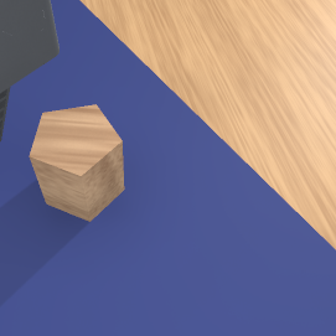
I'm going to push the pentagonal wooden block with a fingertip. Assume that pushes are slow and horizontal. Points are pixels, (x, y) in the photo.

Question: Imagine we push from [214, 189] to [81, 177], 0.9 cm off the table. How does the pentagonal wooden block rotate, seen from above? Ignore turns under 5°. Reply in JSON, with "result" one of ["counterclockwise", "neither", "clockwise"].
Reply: {"result": "neither"}
